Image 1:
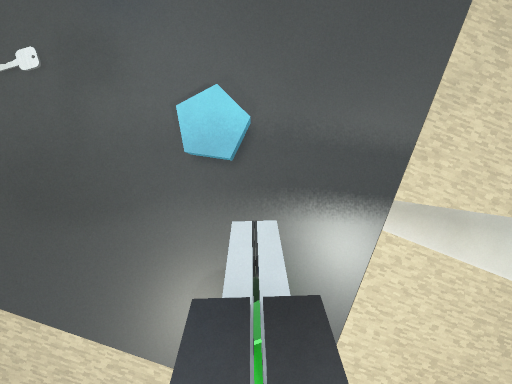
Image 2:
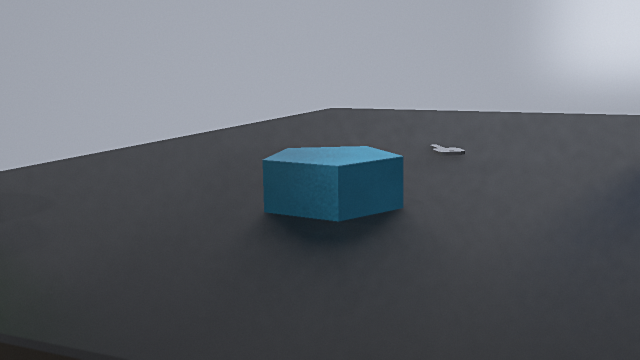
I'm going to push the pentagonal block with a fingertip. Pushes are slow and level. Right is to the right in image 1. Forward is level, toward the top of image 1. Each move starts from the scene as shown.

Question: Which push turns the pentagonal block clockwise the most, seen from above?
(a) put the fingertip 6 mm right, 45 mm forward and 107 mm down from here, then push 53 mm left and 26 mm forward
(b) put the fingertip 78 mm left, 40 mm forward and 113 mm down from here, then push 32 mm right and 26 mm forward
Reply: (a)

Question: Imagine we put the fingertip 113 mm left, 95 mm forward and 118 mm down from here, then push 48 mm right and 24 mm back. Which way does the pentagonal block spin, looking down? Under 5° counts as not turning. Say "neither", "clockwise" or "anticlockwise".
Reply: anticlockwise

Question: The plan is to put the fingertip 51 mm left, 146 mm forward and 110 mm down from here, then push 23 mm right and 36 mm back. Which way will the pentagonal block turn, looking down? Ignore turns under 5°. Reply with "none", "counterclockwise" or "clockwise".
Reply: clockwise

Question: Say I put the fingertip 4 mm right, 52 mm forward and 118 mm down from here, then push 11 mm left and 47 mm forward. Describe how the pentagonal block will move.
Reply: It slides, and turns counterclockwise by about 25° (seen from above).

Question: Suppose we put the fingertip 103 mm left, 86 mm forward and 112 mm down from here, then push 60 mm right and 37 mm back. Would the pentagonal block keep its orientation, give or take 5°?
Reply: No

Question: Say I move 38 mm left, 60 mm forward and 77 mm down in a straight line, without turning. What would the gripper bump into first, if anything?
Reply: Nothing

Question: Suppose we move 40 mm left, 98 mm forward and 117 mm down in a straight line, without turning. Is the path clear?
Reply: No.

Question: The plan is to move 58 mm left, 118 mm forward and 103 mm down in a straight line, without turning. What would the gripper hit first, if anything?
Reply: The pentagonal block
